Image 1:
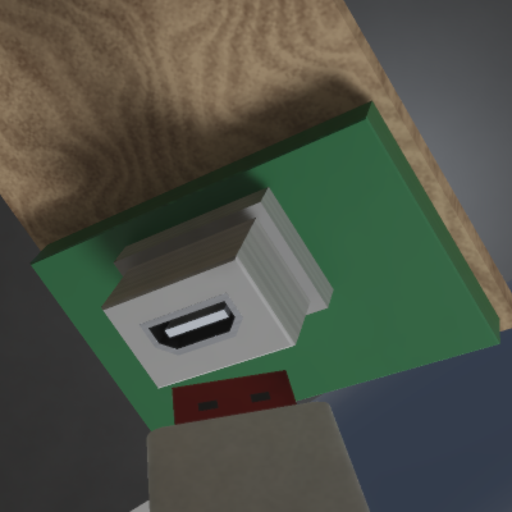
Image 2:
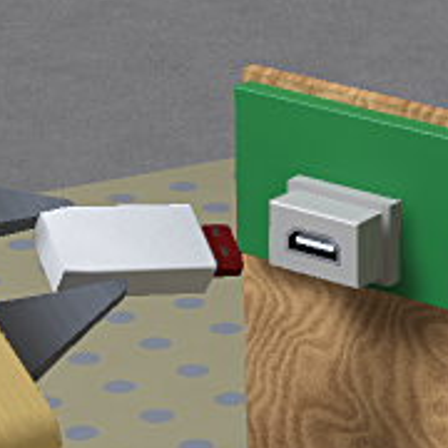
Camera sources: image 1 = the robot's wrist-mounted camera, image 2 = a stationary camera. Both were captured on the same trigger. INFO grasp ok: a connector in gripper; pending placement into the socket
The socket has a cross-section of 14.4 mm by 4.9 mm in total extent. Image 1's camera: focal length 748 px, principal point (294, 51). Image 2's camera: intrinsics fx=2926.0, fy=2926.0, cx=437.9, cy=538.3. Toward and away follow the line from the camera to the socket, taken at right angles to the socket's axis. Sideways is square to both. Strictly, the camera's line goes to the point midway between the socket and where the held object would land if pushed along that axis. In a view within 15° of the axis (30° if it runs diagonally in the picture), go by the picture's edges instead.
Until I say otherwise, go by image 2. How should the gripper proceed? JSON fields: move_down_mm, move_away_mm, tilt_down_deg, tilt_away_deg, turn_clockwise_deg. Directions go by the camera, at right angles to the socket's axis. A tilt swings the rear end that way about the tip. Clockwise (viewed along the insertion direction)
{"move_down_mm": 7.3, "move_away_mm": -9.3, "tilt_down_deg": 20, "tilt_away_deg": -19, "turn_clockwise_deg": -31}
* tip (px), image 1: (230, 392)
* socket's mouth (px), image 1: (194, 327)
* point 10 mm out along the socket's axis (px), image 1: (167, 378)
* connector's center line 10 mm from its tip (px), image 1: (242, 454)
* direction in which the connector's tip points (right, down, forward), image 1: [-0.22, -0.24, 0.94]
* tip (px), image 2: (233, 247)
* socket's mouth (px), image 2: (312, 245)
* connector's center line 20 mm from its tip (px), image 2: (155, 249)
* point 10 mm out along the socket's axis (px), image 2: (287, 257)
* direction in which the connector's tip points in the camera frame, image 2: [0.86, -0.08, 0.50]
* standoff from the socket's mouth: 15 mm
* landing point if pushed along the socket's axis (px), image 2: (272, 229)
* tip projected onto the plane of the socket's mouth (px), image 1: (264, 311)
